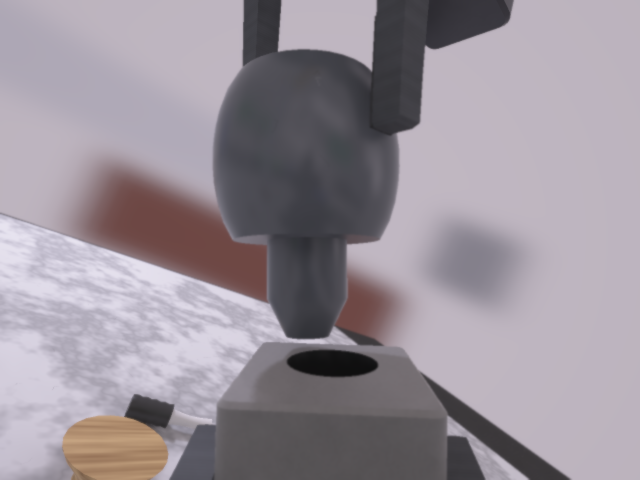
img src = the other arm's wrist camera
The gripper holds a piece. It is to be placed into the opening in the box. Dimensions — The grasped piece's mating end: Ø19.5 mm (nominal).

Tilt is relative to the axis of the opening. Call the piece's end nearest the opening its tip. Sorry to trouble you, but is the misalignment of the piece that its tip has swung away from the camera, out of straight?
No
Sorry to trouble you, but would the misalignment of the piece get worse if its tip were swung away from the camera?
No
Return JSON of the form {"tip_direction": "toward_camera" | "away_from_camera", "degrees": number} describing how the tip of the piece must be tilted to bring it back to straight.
{"tip_direction": "away_from_camera", "degrees": 4}
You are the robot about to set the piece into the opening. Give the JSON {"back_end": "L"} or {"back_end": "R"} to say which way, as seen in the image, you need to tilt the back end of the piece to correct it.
{"back_end": "R"}
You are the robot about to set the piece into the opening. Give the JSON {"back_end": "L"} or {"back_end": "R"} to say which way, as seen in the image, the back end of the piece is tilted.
{"back_end": "L"}
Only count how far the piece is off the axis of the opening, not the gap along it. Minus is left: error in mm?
-6 mm
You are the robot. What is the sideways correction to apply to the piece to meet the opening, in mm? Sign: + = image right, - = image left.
+6 mm
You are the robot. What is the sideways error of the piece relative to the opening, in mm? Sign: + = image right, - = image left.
-6 mm
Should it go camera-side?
Yes.
